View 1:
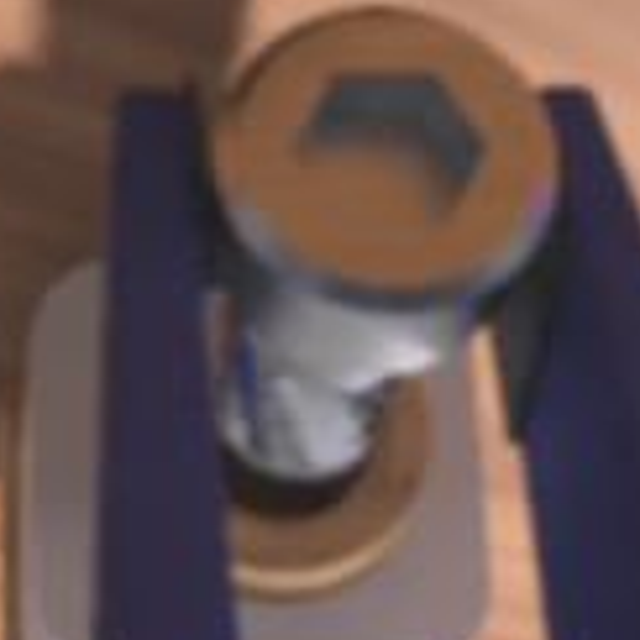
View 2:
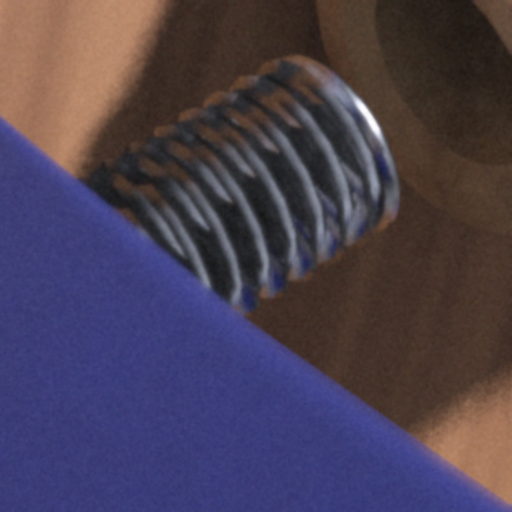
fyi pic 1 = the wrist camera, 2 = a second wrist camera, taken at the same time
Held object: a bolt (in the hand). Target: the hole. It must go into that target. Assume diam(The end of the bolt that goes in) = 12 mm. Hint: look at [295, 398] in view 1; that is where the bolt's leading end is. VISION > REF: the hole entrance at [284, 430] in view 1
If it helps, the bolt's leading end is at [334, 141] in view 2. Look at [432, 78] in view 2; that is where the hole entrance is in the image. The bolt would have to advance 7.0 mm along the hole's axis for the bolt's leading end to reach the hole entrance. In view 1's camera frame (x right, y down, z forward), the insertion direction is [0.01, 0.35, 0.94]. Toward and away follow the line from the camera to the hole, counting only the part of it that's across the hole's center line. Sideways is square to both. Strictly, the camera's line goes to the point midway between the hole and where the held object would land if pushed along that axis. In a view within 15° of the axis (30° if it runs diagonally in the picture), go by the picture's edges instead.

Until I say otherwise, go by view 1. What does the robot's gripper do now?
It's lined up and straight, so slide it straight in.
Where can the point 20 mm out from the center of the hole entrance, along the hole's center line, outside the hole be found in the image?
[322, 331]
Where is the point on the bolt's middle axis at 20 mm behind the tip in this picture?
[335, 291]
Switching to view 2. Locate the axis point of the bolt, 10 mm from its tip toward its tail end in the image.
[190, 229]
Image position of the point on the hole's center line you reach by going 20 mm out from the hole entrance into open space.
[146, 253]
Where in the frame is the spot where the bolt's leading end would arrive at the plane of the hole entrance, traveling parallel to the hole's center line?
[433, 80]
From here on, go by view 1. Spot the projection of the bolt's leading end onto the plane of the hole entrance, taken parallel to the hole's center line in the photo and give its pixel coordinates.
[282, 430]
